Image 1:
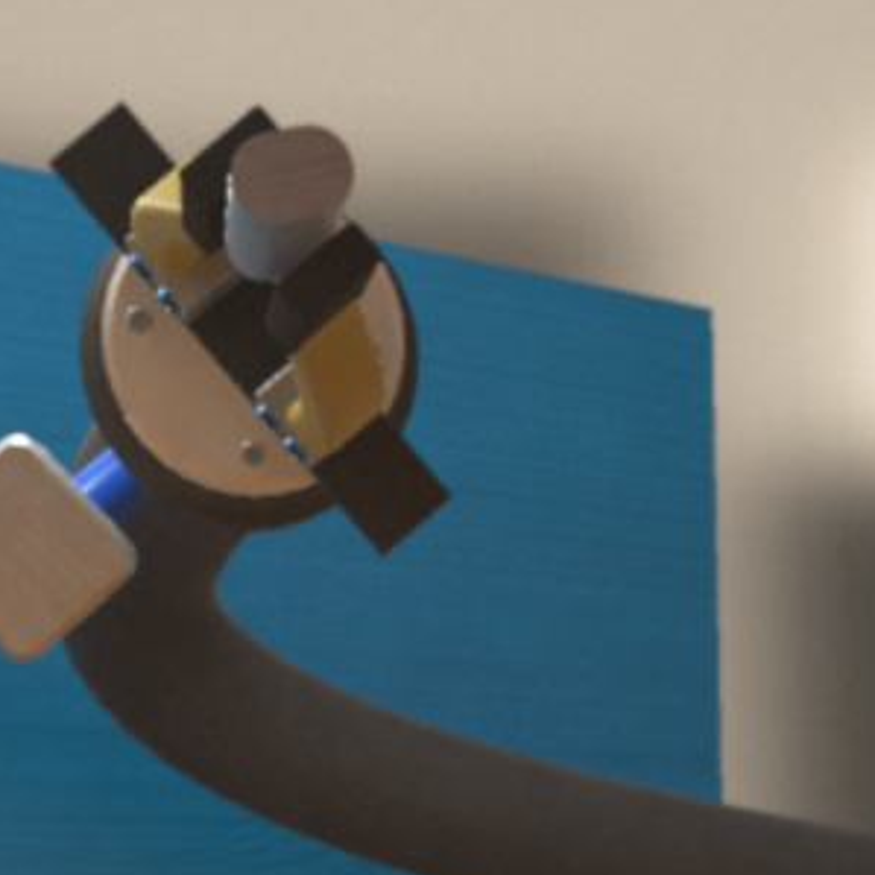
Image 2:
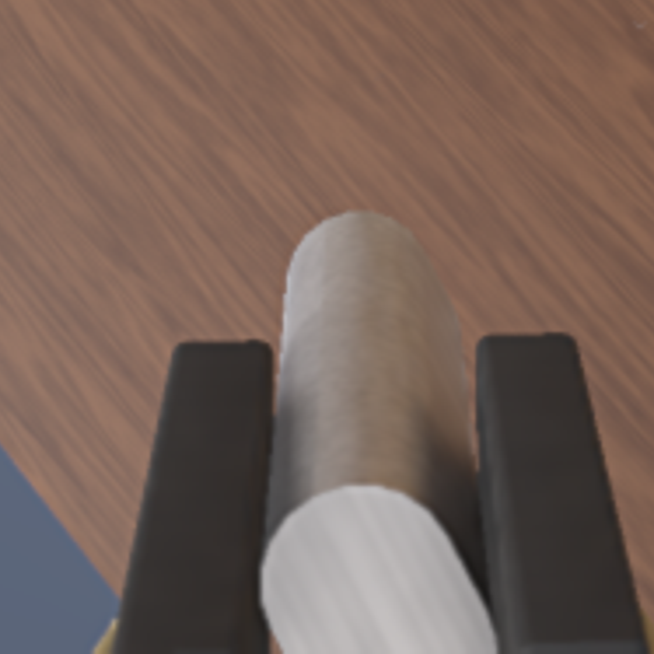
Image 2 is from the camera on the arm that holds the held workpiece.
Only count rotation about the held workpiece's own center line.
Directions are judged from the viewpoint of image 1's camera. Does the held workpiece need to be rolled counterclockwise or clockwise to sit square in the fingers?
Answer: counterclockwise

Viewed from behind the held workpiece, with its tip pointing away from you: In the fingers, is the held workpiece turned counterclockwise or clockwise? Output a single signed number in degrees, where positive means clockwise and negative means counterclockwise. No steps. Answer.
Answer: -27

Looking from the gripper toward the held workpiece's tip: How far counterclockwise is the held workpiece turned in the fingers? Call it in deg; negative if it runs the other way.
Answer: 27
